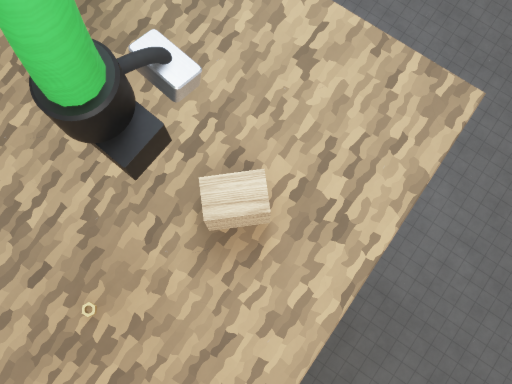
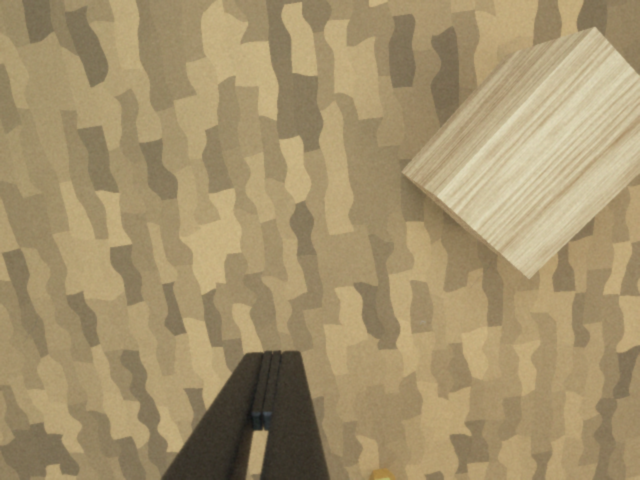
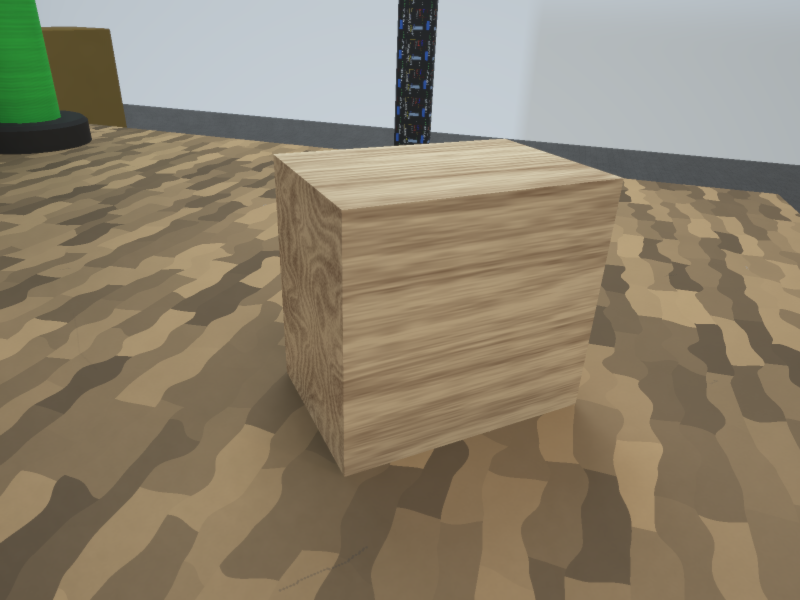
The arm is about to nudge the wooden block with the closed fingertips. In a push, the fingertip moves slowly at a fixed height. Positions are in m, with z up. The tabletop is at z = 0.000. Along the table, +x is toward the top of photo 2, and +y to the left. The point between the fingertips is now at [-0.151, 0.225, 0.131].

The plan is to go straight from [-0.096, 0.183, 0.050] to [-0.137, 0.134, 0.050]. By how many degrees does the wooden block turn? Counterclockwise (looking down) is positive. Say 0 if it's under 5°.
46
